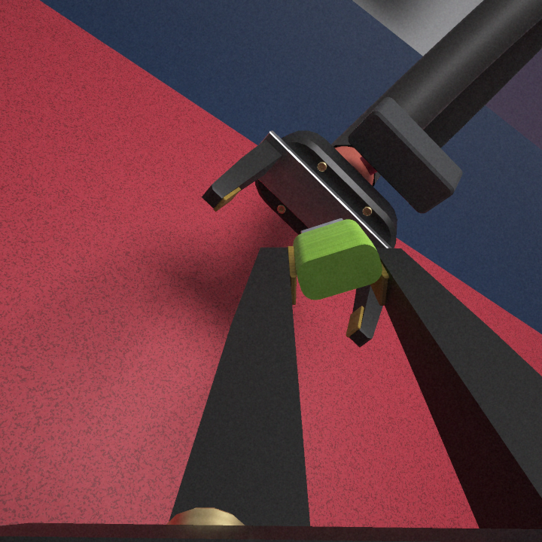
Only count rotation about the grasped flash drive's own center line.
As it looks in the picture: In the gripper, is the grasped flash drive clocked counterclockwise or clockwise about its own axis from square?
counterclockwise

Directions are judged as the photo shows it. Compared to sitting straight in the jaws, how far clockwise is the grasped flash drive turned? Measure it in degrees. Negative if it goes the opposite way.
-19

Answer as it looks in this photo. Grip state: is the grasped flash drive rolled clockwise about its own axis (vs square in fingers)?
no

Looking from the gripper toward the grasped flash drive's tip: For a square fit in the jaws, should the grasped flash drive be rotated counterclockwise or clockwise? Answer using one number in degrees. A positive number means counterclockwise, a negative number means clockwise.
-19
